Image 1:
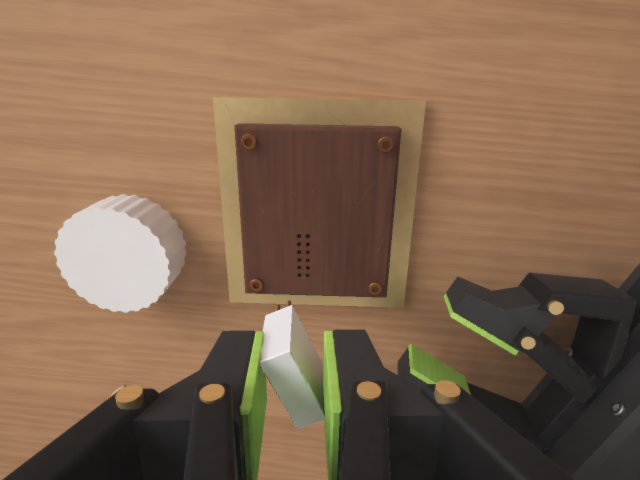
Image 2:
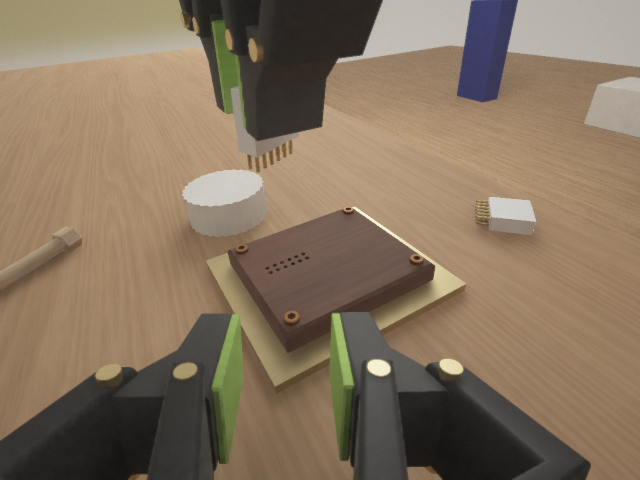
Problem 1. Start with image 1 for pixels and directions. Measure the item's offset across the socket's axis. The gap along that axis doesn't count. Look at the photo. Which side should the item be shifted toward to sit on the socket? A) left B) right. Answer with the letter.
A
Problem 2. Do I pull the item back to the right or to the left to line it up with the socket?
left
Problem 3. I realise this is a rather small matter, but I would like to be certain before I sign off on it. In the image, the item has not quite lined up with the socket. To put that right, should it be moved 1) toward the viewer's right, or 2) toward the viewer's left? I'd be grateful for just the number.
2
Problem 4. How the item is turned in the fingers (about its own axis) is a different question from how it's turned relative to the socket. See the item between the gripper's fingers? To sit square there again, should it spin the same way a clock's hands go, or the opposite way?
It should spin the same way as a clock's hands, by 24°.
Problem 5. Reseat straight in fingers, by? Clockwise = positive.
+24°
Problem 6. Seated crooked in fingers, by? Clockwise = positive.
-24°
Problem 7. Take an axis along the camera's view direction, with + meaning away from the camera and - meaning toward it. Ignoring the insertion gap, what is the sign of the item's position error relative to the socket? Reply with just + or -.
+
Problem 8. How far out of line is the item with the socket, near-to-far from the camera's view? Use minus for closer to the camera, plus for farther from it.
+1.4 mm
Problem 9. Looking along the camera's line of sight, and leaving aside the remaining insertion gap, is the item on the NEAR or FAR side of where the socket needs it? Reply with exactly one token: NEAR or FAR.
FAR
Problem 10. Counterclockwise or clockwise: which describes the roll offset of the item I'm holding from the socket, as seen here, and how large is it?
Counterclockwise, 24°.
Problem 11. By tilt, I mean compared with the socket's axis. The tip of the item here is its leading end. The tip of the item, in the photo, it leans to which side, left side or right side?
left
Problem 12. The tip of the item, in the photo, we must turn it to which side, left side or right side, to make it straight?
right
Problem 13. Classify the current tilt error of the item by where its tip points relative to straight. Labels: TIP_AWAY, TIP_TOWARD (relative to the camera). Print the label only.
TIP_AWAY
